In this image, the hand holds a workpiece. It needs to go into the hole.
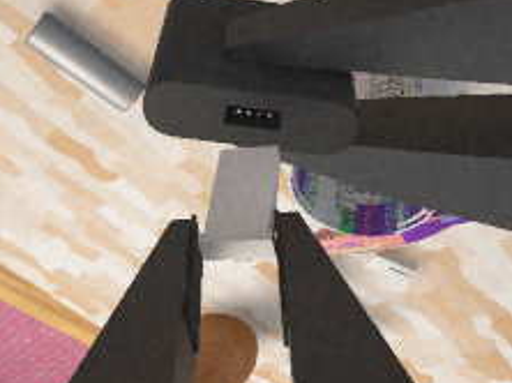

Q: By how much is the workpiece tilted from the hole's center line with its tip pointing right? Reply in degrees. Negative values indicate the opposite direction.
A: 4
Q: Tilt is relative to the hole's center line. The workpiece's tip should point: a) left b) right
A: a
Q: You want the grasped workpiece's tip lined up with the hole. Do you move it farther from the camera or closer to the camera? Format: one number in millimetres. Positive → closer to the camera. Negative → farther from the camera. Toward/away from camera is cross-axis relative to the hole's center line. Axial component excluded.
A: 3.7
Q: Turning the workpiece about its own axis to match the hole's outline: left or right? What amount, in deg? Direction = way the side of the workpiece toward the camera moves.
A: Right, 19 degrees
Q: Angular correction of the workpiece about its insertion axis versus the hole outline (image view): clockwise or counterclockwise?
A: clockwise
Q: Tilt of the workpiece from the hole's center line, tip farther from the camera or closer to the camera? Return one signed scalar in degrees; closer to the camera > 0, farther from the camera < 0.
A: 2
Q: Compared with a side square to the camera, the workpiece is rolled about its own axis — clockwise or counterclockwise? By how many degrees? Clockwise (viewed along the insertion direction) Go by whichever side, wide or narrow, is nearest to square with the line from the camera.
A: Counterclockwise, 17 degrees
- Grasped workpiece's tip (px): (251, 155)
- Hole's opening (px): (253, 118)
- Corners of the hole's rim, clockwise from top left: (226, 104), (284, 112), (280, 131), (223, 123)
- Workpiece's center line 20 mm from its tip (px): (238, 237)
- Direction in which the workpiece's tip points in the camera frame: [0.08, -0.71, 0.70]
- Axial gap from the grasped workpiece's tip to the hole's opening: 6.6 mm
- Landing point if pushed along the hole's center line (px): (251, 132)
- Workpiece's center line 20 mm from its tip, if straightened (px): (247, 236)
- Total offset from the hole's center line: 3.7 mm
